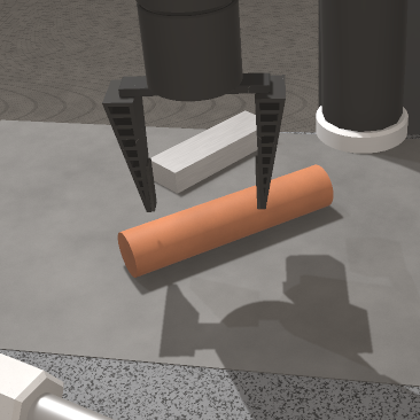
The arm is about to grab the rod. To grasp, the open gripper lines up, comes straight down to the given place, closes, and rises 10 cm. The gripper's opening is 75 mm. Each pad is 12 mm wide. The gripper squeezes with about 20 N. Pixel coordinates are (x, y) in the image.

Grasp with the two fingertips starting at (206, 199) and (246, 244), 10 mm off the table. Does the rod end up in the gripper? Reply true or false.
true
